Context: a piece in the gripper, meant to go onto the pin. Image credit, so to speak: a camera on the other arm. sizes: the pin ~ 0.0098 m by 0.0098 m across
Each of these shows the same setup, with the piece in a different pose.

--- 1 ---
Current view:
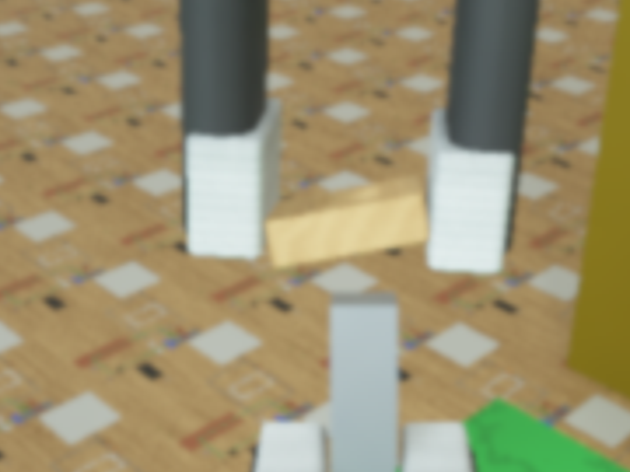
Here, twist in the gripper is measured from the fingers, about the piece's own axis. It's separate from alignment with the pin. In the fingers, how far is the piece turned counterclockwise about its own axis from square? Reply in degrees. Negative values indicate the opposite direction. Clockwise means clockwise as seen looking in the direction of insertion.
0.9
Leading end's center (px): (353, 240)
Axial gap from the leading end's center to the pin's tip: 8.0 mm

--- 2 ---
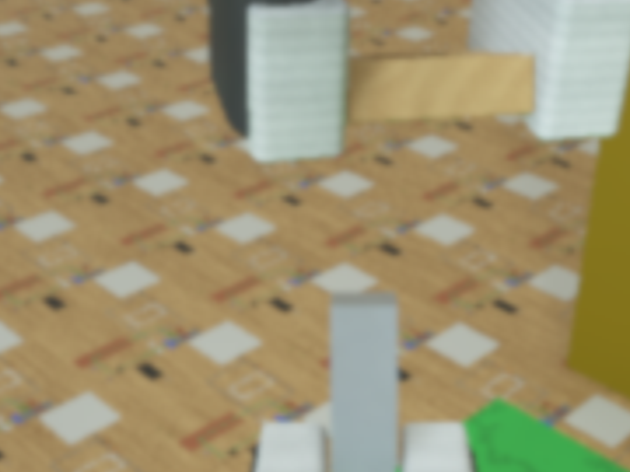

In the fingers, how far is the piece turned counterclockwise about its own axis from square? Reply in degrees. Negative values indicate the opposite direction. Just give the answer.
0.2
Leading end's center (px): (412, 111)
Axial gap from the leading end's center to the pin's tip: 28.7 mm

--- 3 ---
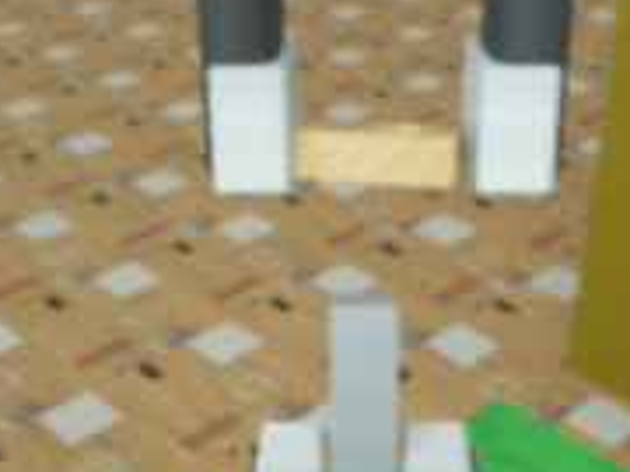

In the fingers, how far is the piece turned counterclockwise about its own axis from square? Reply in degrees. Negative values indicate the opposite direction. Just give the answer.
-8.4
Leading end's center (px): (381, 174)
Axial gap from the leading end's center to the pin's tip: 18.5 mm

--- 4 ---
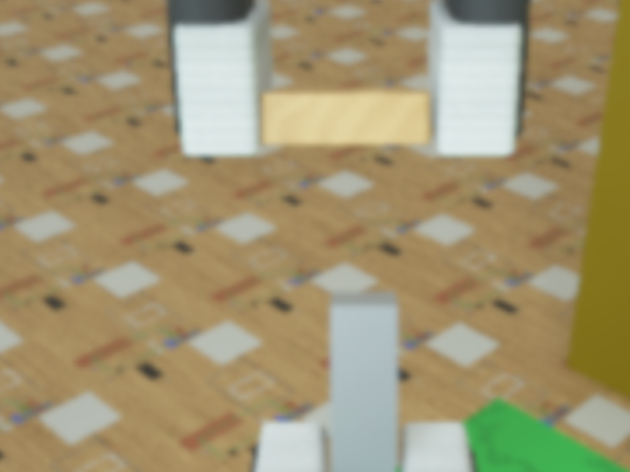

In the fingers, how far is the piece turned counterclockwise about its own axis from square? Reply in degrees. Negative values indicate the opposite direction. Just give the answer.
-3.0
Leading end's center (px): (350, 139)
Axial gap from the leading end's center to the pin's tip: 23.7 mm

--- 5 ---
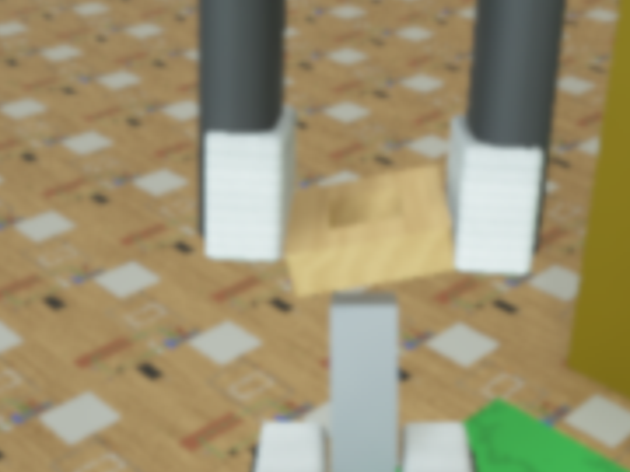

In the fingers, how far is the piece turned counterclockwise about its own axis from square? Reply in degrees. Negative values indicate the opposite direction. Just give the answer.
2.4
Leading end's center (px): (373, 249)
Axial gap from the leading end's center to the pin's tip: 7.6 mm

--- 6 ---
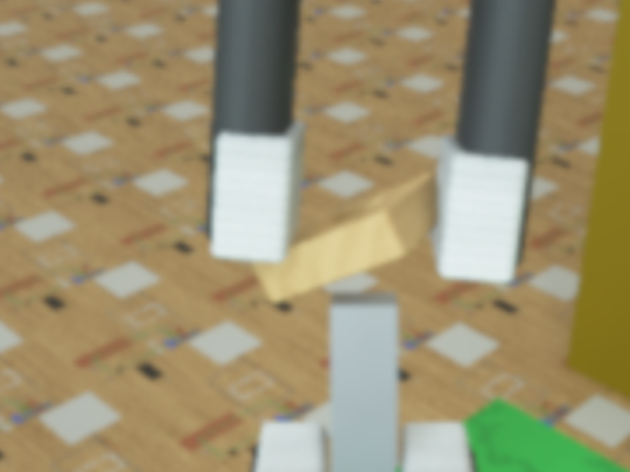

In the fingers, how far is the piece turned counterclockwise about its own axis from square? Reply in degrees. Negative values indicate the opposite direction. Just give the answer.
-22.7
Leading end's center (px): (363, 257)
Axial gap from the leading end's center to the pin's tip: 6.0 mm

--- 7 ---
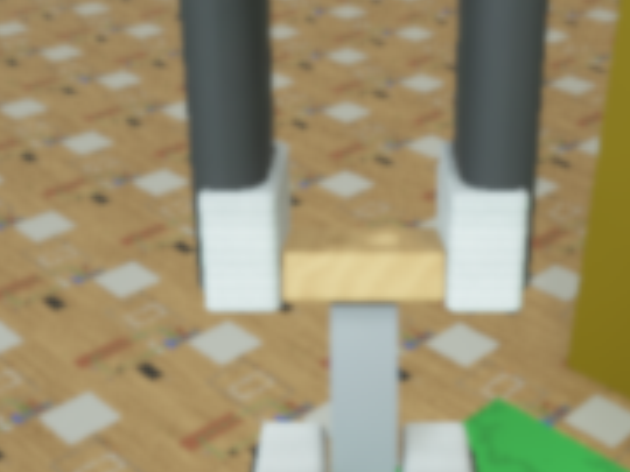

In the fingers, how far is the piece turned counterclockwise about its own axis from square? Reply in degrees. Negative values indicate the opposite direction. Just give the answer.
0.0
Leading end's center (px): (363, 284)
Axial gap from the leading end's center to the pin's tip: 2.2 mm
